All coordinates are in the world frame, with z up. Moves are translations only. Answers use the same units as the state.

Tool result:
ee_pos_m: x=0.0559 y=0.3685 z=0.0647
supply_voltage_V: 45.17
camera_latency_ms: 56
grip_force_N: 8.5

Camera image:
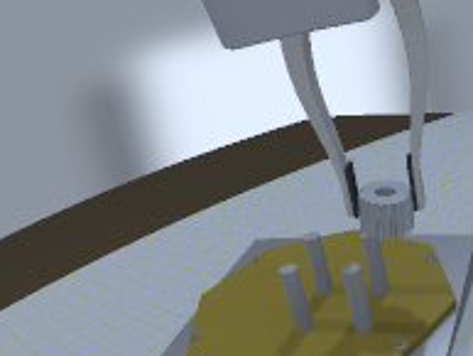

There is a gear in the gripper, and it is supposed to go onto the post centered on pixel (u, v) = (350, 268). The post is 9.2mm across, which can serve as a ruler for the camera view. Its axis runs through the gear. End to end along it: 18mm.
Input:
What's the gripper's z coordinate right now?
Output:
0.0647
